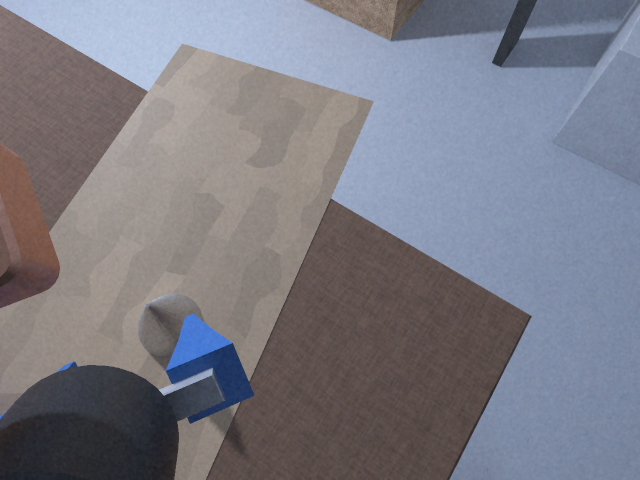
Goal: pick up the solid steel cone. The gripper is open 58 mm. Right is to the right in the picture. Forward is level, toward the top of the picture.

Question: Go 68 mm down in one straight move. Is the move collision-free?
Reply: Yes.
